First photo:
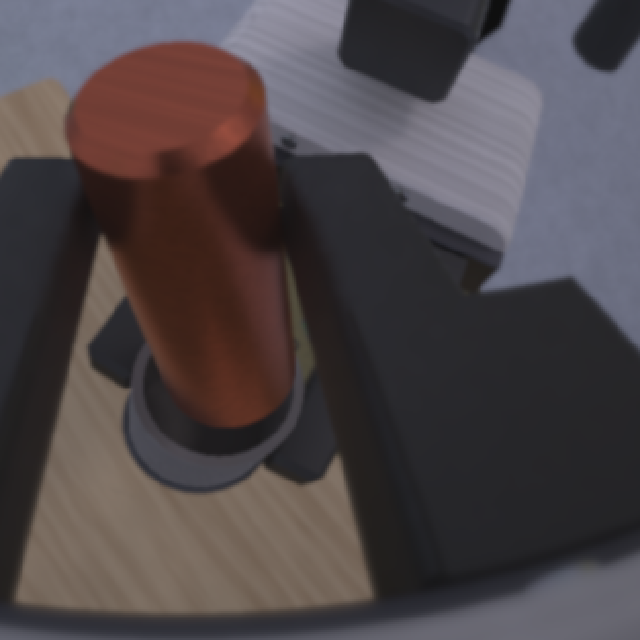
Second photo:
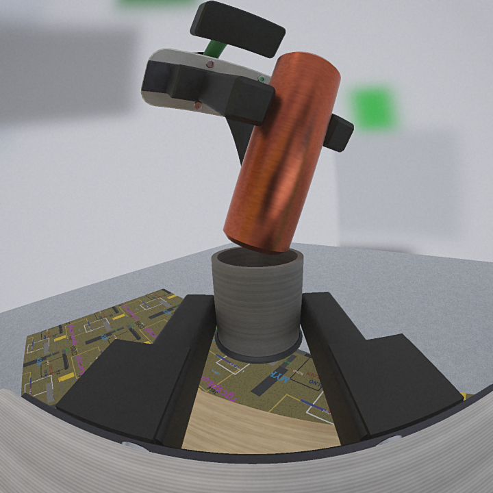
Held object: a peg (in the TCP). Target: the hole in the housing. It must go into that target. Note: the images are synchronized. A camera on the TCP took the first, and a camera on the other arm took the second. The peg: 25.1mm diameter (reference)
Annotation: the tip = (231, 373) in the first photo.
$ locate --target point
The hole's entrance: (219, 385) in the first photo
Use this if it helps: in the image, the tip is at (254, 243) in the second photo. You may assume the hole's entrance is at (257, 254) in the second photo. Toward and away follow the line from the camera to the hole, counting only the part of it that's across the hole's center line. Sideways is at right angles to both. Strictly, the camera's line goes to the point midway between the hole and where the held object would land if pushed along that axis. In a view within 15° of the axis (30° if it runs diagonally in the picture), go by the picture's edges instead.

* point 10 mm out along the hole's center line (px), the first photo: (226, 371)
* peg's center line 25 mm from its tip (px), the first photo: (214, 307)
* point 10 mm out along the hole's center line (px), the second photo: (256, 228)
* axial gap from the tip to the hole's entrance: 4.8 mm
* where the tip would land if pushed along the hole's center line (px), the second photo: (254, 256)
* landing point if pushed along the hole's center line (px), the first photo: (227, 380)

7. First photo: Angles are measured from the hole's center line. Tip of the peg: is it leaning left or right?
Right.

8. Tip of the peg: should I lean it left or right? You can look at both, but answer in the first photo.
Left.

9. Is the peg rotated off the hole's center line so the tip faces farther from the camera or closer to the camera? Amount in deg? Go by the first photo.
3.3° closer

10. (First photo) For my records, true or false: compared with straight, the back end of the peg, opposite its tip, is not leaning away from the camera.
False

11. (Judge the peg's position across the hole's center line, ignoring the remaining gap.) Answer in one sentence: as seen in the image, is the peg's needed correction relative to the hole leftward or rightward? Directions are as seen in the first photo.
Its needed correction is leftward.

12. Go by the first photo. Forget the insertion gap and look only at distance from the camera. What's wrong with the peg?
Too far from the camera.

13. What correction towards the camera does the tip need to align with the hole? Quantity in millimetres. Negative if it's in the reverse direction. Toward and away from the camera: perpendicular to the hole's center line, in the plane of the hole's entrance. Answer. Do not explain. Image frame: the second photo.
-1.8

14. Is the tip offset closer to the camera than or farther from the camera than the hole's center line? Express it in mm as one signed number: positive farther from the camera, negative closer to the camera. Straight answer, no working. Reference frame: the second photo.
-1.8
